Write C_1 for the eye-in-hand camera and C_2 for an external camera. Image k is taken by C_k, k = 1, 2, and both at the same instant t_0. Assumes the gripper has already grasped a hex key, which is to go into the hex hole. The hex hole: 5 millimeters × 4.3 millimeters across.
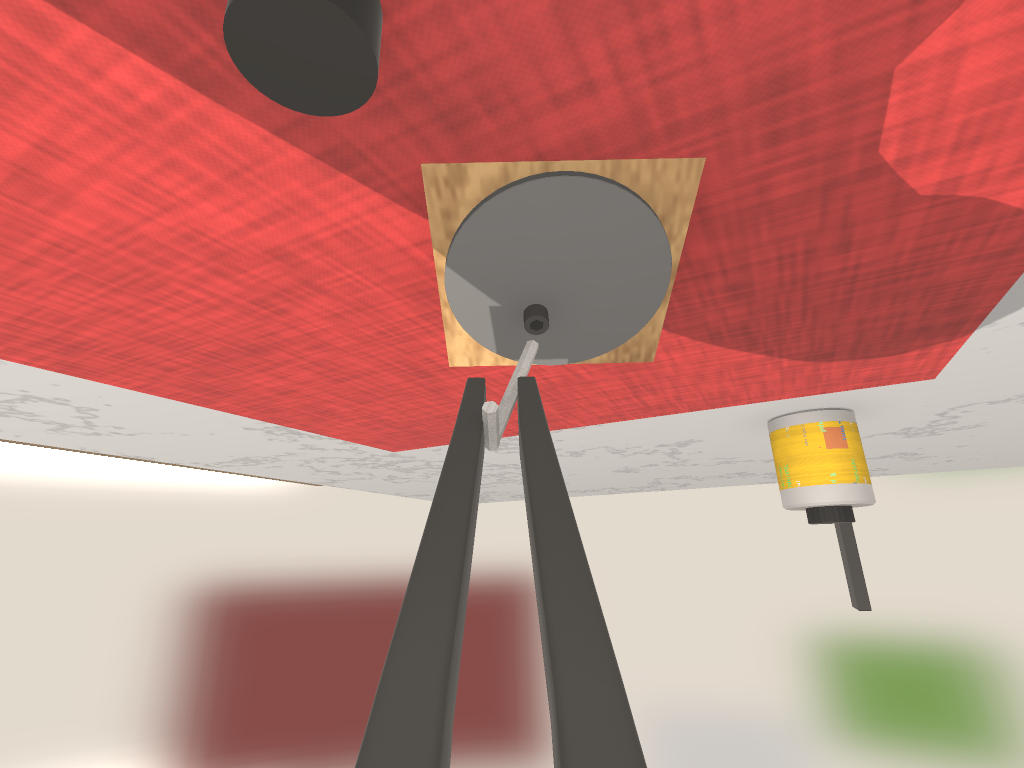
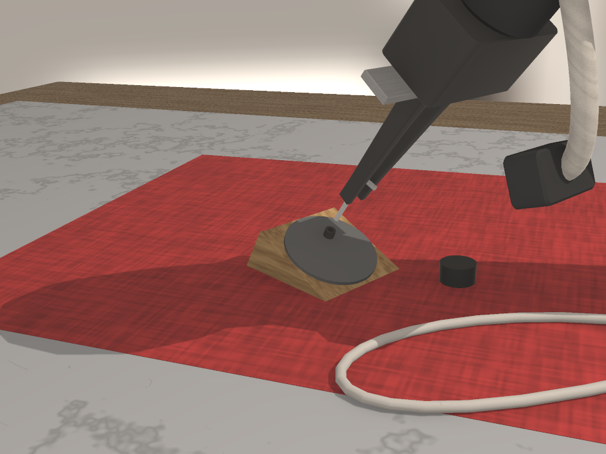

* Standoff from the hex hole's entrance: 9.2 mm
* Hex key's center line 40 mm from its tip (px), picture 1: [491, 440]

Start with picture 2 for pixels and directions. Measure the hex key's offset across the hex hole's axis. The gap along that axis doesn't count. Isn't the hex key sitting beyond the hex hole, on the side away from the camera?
Yes
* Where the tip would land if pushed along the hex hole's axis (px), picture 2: [332, 229]
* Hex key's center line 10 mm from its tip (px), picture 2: [342, 209]
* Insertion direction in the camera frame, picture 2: [-0.26, 0.74, 0.62]

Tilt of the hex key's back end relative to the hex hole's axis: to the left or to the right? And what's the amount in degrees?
Right, 11°

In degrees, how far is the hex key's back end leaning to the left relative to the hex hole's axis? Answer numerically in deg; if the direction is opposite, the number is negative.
-11

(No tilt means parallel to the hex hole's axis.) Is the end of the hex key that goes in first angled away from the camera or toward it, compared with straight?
toward

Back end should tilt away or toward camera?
toward
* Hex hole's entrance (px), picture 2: [330, 229]
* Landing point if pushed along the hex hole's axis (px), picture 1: [531, 325]
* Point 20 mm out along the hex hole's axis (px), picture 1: [540, 367]
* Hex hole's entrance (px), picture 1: [536, 325]
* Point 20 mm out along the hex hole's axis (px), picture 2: [338, 209]
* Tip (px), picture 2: [335, 220]
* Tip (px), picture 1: [533, 344]
